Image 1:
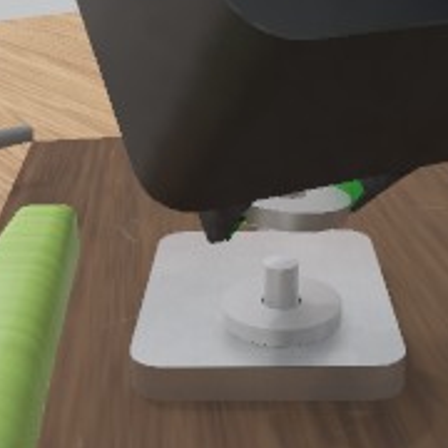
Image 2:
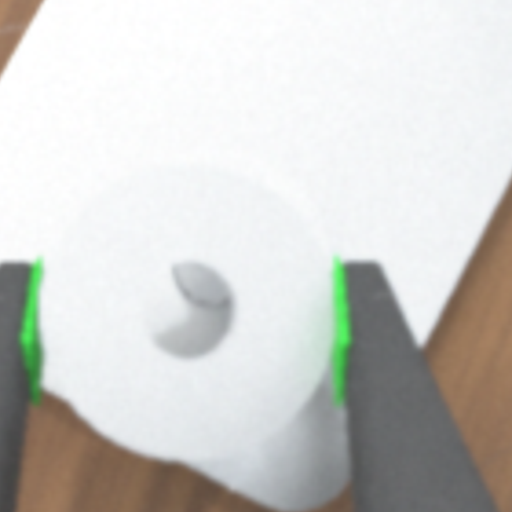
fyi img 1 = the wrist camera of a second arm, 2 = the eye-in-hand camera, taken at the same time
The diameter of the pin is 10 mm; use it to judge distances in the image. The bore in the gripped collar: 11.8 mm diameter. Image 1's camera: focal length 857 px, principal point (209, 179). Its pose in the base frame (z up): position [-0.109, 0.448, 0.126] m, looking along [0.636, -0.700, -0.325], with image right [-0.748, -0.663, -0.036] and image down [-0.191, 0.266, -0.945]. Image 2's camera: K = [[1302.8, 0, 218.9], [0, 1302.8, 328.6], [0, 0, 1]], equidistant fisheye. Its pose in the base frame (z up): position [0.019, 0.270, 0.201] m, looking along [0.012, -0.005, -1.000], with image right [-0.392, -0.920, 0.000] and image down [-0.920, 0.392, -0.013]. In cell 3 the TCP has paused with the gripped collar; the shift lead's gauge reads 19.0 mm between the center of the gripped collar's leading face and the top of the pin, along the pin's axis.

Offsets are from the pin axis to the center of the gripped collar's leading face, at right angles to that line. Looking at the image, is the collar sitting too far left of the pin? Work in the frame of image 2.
Yes

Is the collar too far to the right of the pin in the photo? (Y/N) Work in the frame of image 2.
N

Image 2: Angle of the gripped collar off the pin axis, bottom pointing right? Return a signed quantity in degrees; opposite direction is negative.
-7

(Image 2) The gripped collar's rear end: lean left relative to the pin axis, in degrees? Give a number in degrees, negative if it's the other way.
-7

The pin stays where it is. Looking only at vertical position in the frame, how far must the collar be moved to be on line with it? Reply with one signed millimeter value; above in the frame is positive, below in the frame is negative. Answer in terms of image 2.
+7.1 mm

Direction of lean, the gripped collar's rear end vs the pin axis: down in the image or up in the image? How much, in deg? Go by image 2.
0 deg
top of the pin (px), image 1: (280, 262)
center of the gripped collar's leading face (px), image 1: (283, 210)
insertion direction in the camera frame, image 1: [0.04, 0.94, 0.33]
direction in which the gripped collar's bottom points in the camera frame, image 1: [-0.08, 0.96, 0.27]
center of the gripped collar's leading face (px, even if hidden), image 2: (185, 311)
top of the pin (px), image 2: (211, 264)
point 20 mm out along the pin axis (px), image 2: (210, 253)
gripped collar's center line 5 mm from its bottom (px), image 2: (189, 310)
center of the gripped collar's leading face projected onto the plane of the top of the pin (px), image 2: (188, 315)
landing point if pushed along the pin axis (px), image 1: (283, 273)
